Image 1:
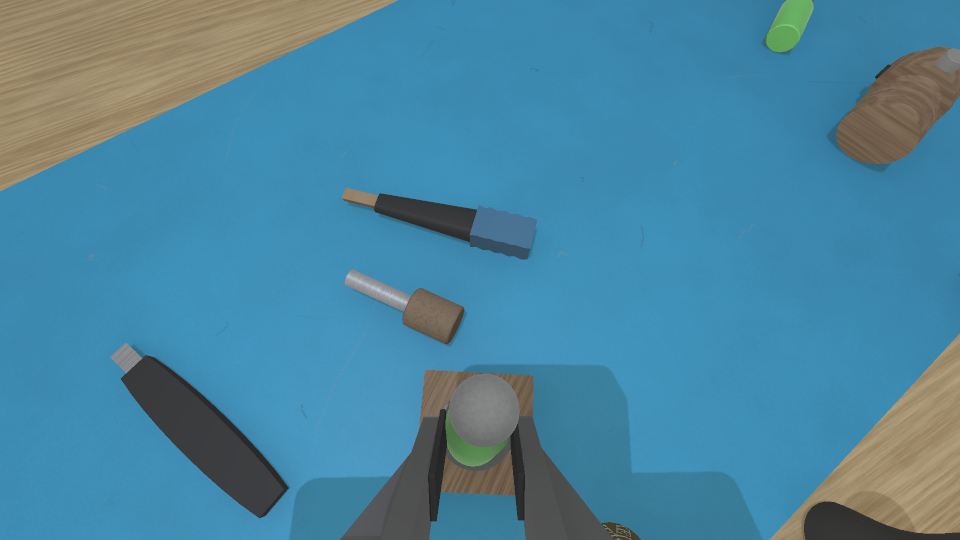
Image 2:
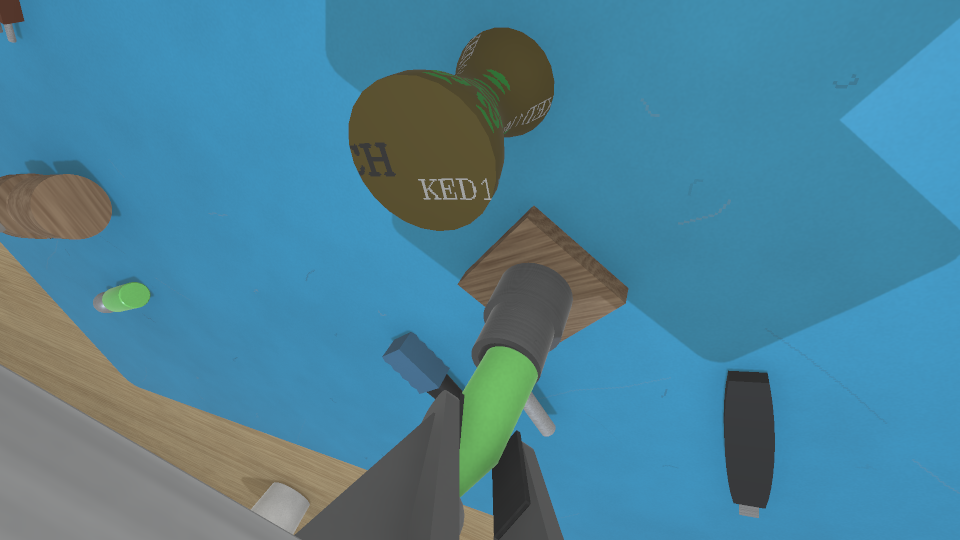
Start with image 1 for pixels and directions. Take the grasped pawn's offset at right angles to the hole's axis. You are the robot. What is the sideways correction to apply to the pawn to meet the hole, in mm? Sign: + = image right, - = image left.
+0.8 mm
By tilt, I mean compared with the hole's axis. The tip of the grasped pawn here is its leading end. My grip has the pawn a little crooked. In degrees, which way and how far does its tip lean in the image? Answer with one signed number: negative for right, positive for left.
3°
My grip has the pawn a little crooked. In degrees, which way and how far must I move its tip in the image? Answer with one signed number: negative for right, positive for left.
-3°
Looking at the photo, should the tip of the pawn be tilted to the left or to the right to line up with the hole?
To the right.
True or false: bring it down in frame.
False
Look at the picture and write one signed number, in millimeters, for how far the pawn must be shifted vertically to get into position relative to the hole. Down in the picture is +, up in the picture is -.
-2.4 mm
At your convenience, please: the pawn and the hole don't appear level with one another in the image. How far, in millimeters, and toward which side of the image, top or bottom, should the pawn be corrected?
Toward the top, 2.4 mm
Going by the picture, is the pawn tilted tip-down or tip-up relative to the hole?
tip-down
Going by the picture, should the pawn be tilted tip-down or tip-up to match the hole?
tip-up
